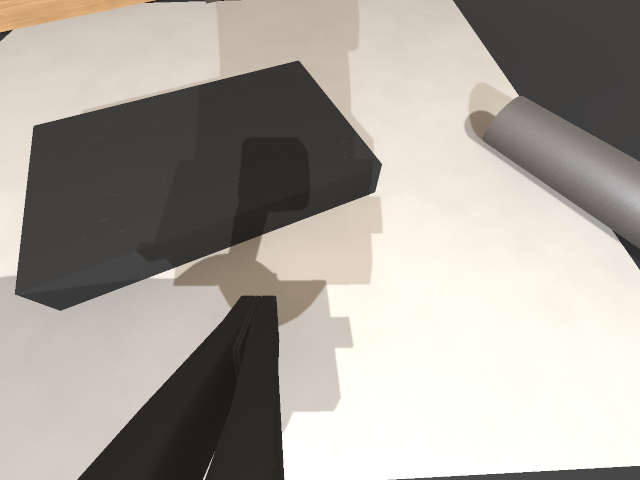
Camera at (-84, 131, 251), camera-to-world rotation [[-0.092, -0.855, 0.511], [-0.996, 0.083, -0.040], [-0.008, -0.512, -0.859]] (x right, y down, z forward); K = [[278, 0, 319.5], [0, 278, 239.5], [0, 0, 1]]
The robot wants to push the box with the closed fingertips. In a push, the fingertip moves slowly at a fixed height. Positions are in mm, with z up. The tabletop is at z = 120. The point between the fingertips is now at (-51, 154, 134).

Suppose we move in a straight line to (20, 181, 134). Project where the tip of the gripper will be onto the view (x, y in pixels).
(214, 194)

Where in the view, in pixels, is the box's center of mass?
(204, 159)

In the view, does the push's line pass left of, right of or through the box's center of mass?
Through it

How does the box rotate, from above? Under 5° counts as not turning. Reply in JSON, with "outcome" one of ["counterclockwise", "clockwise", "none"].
{"outcome": "none"}

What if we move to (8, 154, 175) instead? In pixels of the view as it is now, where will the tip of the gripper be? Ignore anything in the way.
(242, 145)
